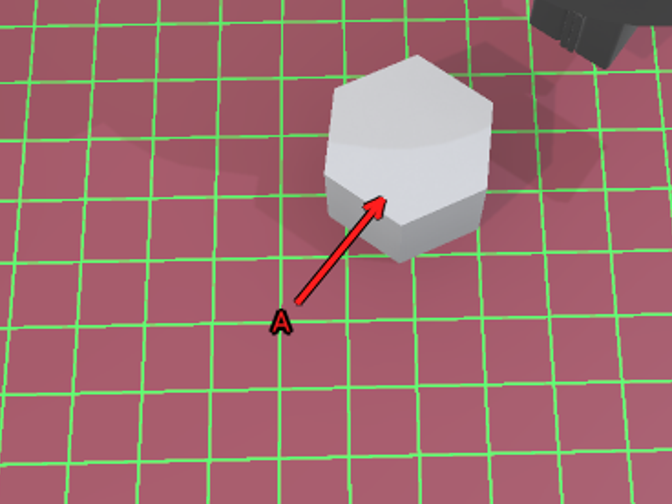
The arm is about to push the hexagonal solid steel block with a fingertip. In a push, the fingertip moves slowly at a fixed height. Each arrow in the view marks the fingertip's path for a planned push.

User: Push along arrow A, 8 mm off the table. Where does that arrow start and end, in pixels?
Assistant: From (298, 301) to (381, 200)

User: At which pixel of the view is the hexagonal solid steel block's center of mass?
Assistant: (408, 160)

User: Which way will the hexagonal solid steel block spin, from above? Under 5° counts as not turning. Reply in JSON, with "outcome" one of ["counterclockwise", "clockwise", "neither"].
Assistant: {"outcome": "neither"}
